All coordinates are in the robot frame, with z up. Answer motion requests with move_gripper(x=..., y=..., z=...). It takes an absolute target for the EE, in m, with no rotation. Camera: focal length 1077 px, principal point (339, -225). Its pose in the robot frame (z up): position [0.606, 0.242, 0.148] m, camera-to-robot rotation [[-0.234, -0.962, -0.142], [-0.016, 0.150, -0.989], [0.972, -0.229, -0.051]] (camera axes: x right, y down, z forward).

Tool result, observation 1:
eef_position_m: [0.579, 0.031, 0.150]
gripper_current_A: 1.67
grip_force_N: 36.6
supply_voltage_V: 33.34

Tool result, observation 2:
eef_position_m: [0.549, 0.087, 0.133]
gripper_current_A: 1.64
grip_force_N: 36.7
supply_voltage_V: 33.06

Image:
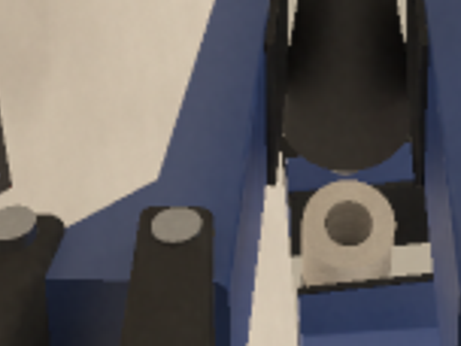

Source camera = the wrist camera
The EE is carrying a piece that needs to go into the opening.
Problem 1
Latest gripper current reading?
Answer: 1.64 A

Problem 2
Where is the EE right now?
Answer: [0.549, 0.087, 0.133]

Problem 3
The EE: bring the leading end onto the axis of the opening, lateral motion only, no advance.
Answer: move_gripper(x=0.547, y=0.089, z=0.134)
